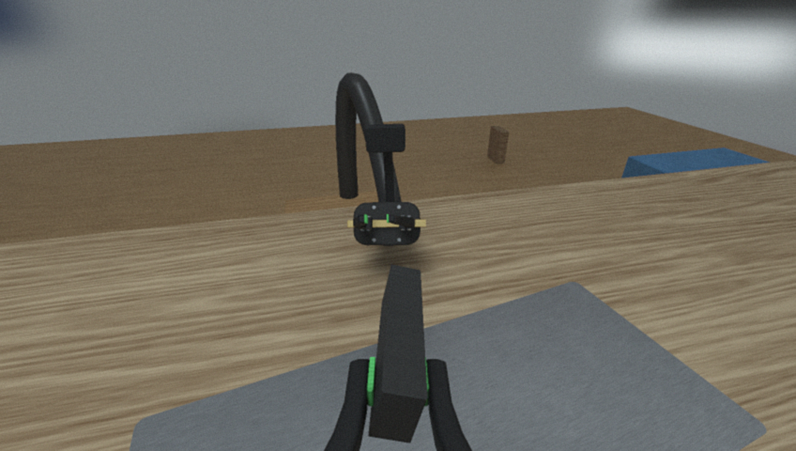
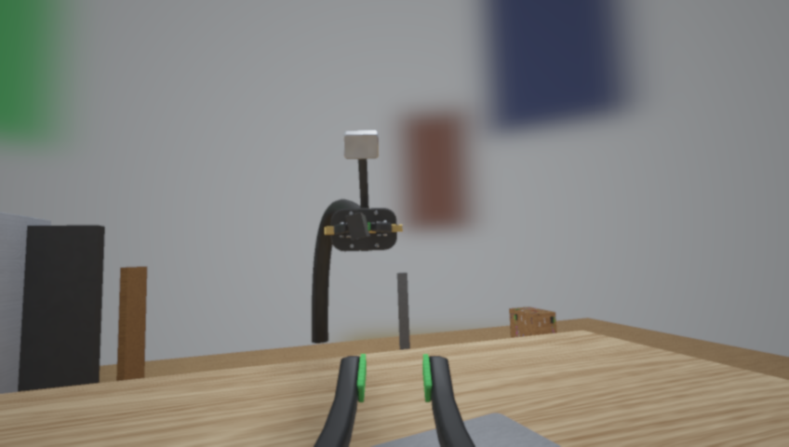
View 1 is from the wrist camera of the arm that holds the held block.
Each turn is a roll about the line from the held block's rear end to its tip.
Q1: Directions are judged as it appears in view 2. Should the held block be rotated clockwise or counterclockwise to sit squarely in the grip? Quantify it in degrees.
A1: Clockwise, 12 degrees
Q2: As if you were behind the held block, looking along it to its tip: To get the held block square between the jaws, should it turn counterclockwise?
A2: Yes
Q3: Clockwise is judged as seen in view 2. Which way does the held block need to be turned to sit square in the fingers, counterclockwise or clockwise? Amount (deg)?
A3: Clockwise, 12 degrees
